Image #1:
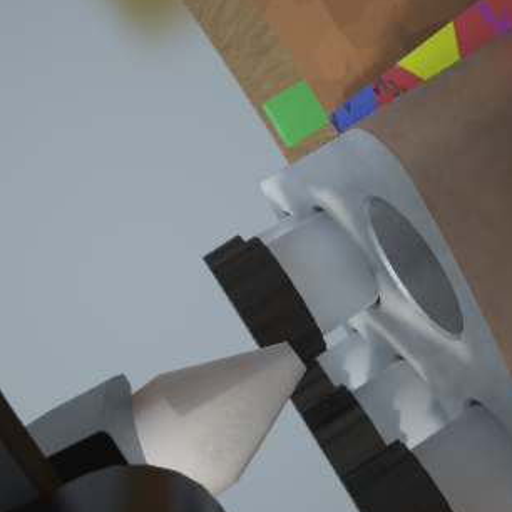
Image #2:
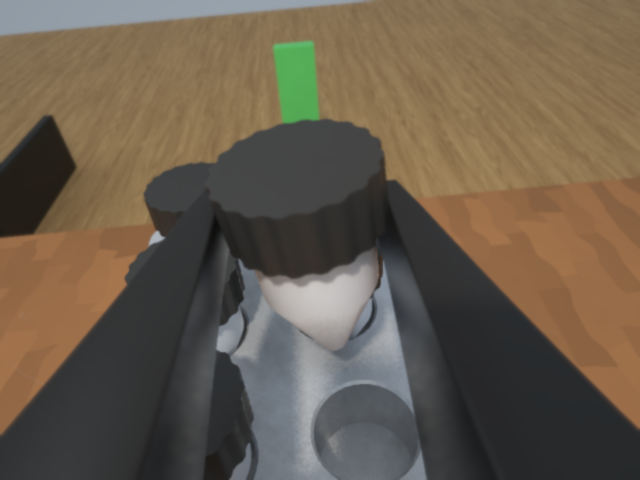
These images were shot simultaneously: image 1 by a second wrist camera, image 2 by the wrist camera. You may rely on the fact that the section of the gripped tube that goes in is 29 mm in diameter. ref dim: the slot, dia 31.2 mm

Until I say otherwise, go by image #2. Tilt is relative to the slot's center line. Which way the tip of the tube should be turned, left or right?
It should be turned to the left.
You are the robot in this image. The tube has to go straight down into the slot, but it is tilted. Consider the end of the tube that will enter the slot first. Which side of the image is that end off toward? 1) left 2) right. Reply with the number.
2
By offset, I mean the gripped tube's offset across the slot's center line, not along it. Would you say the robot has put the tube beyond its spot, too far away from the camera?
Yes
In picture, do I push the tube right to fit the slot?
Yes
